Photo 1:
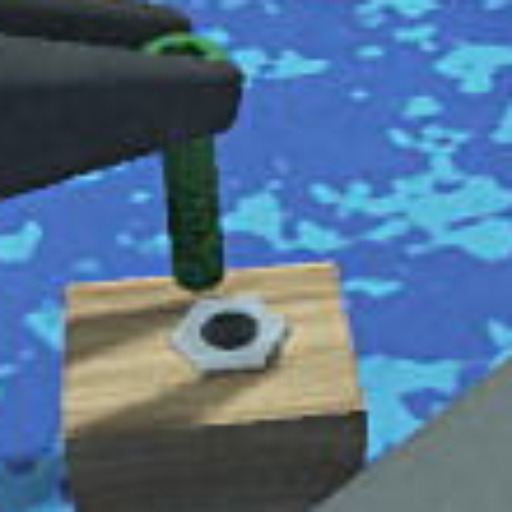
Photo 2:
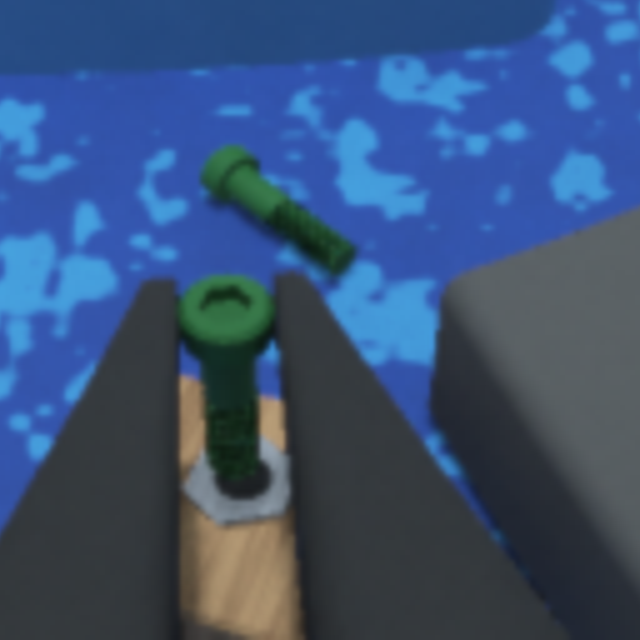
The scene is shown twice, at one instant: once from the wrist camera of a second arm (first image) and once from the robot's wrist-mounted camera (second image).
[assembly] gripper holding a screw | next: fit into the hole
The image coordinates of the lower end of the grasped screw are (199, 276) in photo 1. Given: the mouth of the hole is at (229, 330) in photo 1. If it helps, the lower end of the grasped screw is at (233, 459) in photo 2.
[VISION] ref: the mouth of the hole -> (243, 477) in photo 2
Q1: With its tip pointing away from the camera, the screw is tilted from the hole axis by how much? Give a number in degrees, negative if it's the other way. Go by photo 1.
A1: 0
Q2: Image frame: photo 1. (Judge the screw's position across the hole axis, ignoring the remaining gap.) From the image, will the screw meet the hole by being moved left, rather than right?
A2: No
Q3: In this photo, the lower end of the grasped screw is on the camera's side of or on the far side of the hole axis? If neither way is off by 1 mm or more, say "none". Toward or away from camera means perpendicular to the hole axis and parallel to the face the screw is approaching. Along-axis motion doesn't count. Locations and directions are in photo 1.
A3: none
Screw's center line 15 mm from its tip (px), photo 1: (190, 168)
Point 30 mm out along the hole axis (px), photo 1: (214, 113)
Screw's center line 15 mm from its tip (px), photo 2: (229, 385)
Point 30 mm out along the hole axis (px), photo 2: (236, 327)
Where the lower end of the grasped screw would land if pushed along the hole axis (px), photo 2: (235, 497)
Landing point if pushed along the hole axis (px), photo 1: (204, 333)
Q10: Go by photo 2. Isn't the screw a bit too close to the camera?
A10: Yes
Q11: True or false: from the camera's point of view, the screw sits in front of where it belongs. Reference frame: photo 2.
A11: True
